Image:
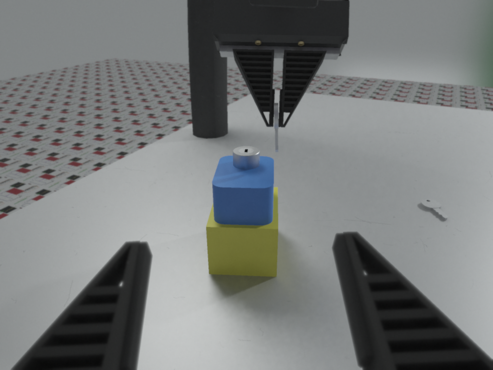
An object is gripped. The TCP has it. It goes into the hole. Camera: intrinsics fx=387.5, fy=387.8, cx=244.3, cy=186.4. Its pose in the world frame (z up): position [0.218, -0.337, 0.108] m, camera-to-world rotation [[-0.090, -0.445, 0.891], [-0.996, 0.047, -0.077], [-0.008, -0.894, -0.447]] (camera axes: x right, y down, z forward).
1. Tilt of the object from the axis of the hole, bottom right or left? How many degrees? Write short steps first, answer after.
Bottom at (276, 151)
30 mm back along its center line: (276, 116)
If it were straight, that would be at (277, 116)
The difference has a component of 1.6 px left
At about 1.26 px/mm, that's 1.6 / 1.26 = 1.3 mm
Its top leans asin(1.3 / 30) = 2° that way, so its bottom points right
Final answer: Right, 2°

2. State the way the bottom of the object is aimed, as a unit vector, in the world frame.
[-0.01, -0.04, -1.00]

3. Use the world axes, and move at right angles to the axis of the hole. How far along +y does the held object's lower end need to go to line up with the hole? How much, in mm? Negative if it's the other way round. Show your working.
Move right ≈ -25.7 mm, along [-0.13, -0.99, 0.00]
Move farther from the camera ≈ 5.8 mm, along [0.99, -0.13, 0.00]
y: -25.7 × -0.99 + 5.8 × -0.13 = 24.7 mm
Final answer: 24.7

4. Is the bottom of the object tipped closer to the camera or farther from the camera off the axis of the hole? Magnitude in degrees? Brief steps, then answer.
If it were straight, the object would be seen about 69° from end-on
It's seen about 69° from end-on
Its top leans 69 - 69 = 0°
Final answer: 0°

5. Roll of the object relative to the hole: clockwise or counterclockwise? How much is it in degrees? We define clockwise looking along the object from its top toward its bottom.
Unclear from this view: probably between 39° clockwise and 14° counterclockwise. I'd look again from closer, or from another side.

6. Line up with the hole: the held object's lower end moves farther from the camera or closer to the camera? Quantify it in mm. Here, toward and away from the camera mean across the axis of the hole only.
Hard to tell from this view: probably between 0.0 mm and 10.0 mm farther. A closer look or another angle would help.

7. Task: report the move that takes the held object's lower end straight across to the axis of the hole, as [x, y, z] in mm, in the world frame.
[9.2, 24.7, 0.0]
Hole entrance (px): (246, 150)
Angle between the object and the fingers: 31°
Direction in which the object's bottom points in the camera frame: [0.05, 0.89, 0.44]
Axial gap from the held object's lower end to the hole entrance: 1.8 mm
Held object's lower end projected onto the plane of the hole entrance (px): (276, 153)
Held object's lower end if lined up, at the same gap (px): (246, 148)
